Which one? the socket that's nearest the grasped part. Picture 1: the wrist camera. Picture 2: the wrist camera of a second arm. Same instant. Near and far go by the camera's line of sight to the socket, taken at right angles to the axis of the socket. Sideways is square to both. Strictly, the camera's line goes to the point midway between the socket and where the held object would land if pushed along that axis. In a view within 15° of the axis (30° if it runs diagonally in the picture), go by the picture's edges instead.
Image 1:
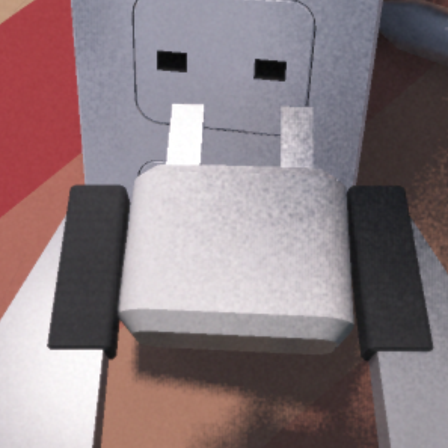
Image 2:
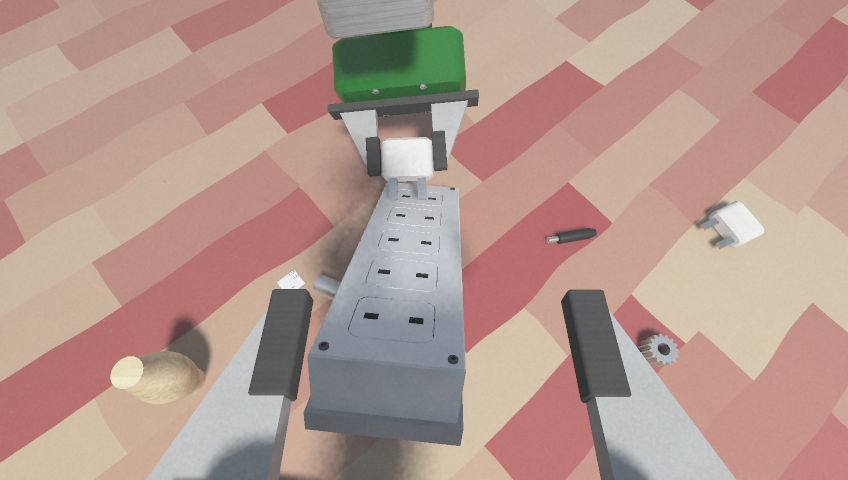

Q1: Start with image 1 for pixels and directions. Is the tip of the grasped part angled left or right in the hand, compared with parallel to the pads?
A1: Right
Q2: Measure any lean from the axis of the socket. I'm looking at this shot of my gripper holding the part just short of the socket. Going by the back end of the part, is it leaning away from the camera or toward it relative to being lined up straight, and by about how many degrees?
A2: Away from the camera, 31.1°
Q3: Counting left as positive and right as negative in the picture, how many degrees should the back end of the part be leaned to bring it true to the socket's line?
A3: 16.8°
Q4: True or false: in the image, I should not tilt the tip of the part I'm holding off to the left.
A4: True
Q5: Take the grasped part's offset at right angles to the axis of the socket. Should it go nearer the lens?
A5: Yes
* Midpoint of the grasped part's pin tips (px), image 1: [242, 108]
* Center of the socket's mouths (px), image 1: [220, 65]
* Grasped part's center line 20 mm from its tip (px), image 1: [239, 198]
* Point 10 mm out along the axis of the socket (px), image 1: [211, 82]
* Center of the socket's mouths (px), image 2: [415, 216]
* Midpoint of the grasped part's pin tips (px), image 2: [407, 199]
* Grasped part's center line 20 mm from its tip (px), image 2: [407, 174]
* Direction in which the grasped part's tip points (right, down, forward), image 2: [0.01, 0.99, -0.11]
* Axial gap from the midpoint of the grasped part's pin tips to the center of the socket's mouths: 11.3 mm
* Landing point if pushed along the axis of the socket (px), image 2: [406, 213]
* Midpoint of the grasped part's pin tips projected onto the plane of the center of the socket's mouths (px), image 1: [249, 88]
